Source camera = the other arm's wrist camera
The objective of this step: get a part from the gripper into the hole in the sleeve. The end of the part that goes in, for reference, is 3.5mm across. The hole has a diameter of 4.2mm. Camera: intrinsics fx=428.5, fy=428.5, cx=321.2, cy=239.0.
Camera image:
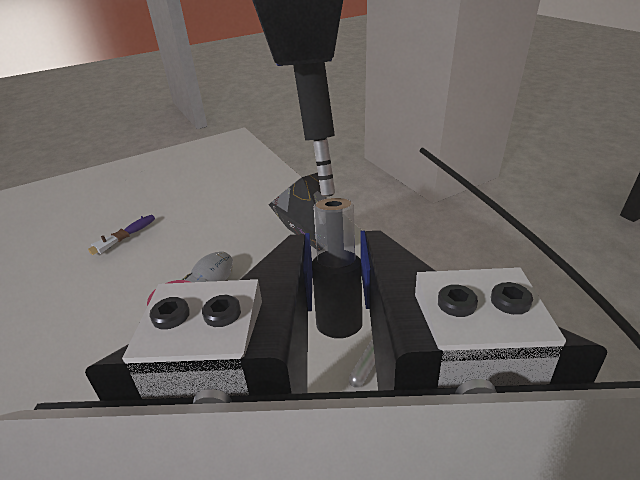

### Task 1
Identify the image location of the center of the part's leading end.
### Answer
(328, 195)

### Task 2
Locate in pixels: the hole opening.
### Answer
(333, 203)

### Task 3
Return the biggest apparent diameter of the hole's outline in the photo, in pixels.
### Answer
17

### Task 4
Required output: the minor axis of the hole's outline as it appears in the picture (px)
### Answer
6

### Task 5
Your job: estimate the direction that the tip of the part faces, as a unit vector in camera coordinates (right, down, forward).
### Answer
[0.15, 0.94, 0.29]

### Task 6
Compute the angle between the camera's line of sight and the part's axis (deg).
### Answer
79

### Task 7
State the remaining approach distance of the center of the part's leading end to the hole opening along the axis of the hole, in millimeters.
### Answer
2 mm

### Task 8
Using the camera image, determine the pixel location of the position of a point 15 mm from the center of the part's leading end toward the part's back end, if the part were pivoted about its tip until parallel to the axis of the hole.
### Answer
(325, 133)

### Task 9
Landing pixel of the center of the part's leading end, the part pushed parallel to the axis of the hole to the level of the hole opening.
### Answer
(328, 202)

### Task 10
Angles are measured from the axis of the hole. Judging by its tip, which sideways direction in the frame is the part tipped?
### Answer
Right

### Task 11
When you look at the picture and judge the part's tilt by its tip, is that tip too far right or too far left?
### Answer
The tip is too far right.

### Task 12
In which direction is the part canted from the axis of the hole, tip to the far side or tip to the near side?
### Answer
Near side

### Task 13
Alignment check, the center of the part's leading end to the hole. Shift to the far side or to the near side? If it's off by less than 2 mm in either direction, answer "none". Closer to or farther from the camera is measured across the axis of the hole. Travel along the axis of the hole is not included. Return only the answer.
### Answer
none

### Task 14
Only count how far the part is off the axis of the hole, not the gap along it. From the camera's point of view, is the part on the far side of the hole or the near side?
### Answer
The far side

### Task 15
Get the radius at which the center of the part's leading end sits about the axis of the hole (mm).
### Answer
2
